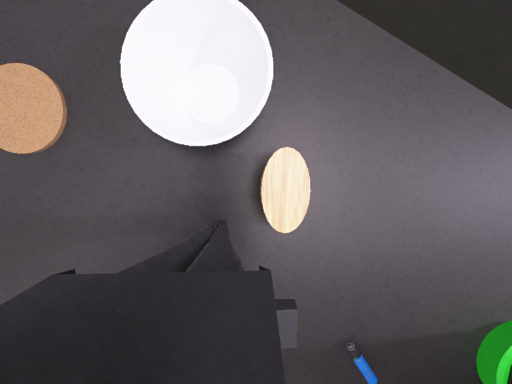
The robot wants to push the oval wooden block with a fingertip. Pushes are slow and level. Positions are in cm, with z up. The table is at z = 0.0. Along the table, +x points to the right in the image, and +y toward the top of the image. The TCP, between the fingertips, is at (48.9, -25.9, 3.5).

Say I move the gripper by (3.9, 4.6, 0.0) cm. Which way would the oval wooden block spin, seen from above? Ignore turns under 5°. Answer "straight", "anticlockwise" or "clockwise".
clockwise
